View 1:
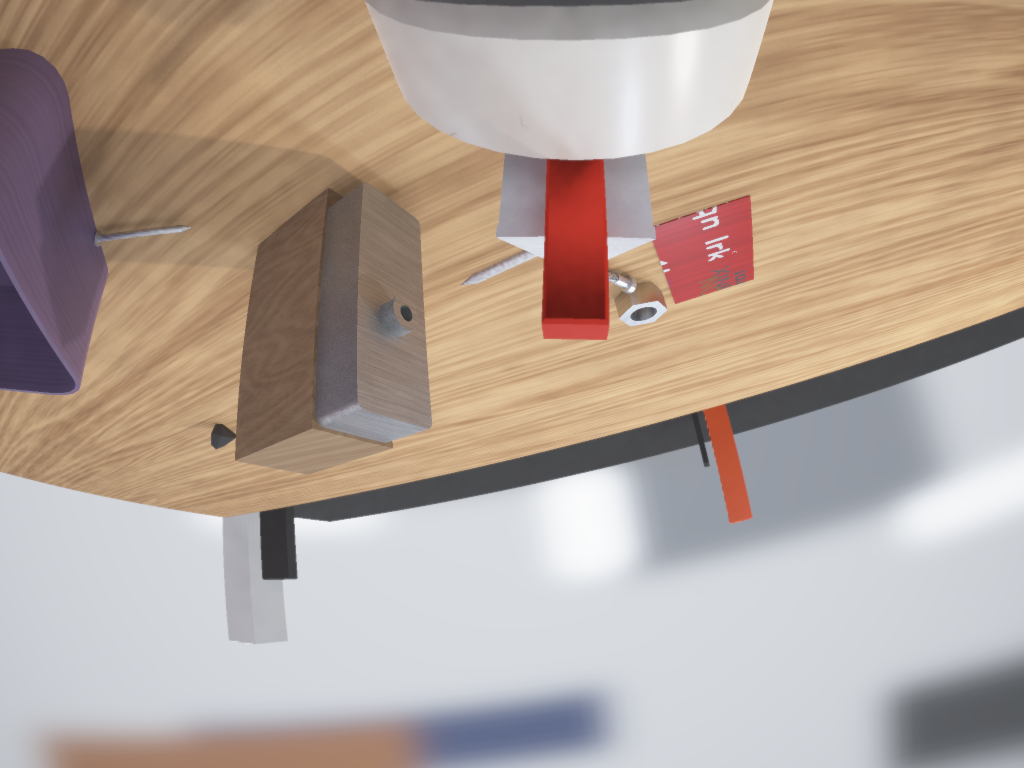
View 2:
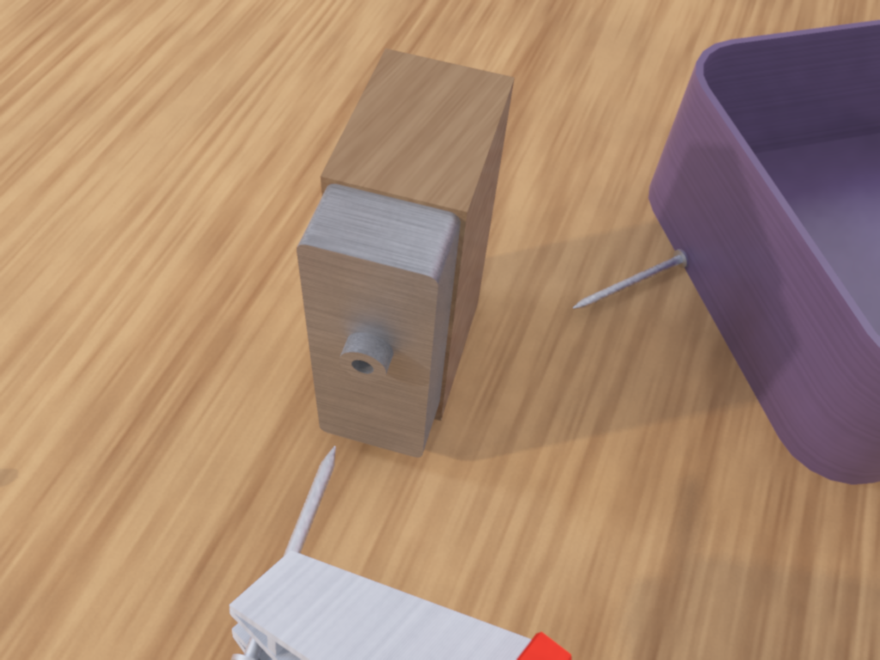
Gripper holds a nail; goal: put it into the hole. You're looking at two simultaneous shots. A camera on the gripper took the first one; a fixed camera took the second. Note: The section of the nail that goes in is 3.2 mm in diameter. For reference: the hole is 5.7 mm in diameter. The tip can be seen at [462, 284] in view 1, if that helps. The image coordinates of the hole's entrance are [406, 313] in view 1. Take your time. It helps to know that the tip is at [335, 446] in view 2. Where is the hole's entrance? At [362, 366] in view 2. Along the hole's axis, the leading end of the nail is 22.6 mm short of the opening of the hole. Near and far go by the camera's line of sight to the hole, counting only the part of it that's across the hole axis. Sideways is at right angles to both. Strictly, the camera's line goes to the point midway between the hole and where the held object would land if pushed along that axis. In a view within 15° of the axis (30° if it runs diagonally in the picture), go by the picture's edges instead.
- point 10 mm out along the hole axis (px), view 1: [430, 300]
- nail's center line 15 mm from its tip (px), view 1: [505, 264]
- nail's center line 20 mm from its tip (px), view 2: [303, 526]
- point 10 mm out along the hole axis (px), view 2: [349, 400]
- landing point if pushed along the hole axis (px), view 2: [366, 366]
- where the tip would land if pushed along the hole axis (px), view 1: [404, 313]

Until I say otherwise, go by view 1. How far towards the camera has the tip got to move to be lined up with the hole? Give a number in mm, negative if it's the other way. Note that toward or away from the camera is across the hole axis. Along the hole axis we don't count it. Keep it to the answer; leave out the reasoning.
-1.1

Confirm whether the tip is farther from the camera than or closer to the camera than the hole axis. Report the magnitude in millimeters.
1.1 mm closer

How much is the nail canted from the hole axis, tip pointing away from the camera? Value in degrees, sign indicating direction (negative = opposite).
0

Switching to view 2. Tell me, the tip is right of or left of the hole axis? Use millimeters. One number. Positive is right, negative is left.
0.8
